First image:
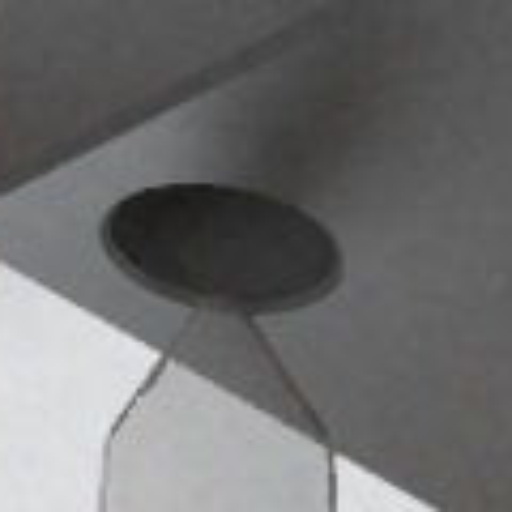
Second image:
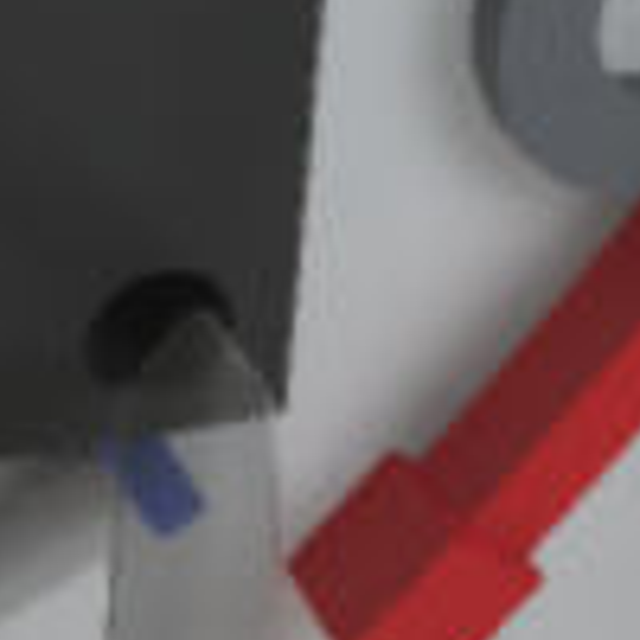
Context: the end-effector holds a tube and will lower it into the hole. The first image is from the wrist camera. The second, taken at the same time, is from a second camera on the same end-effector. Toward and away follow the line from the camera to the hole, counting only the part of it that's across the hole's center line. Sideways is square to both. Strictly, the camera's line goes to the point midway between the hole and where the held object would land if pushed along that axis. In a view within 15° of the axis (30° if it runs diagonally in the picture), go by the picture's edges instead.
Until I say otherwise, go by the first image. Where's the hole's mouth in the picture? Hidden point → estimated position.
[221, 251]
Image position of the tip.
[220, 315]
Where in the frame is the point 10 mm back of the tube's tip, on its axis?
[218, 433]
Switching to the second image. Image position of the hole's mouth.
[162, 336]
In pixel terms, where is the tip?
[198, 321]
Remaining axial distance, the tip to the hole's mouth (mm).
2 mm
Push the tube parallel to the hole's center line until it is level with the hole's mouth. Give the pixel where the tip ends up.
[190, 308]
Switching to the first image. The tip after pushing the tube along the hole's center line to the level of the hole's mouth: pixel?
[225, 282]
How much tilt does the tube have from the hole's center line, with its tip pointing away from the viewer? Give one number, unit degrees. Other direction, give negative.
20
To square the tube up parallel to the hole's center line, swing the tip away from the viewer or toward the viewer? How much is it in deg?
20° toward
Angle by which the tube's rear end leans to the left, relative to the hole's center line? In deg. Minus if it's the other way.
-6
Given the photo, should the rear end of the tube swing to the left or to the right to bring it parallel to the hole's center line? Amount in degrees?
6° left
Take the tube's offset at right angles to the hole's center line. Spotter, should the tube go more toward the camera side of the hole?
Yes
